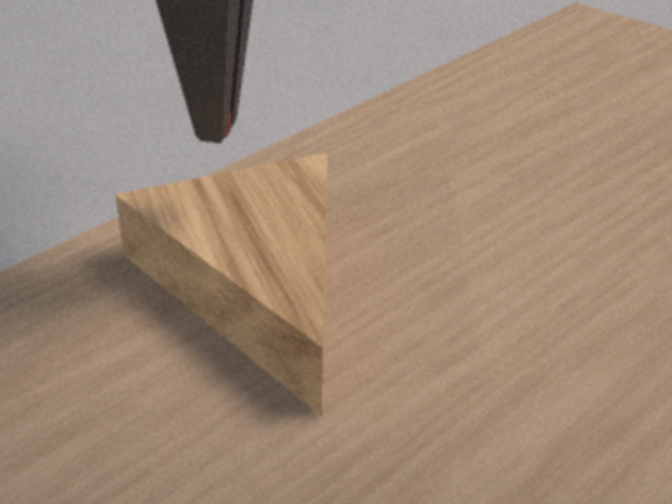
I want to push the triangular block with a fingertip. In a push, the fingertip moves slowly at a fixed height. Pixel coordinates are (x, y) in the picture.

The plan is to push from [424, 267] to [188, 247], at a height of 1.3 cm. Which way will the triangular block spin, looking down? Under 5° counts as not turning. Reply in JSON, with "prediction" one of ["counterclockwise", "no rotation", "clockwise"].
{"prediction": "clockwise"}
